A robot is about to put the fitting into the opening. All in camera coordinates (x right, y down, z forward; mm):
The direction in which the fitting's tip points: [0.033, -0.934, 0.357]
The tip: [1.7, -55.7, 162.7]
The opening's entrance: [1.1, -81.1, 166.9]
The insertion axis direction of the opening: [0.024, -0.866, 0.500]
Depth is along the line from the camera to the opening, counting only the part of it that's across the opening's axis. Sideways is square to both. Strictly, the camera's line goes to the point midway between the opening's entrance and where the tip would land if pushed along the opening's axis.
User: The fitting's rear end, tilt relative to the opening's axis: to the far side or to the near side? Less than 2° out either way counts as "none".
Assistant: Far side
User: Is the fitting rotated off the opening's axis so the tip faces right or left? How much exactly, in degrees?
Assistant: 0°
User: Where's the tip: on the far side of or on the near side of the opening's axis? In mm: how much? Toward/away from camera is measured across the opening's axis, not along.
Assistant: 9.0 mm to the far side
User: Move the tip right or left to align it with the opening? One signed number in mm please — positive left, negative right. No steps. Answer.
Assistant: 1.4
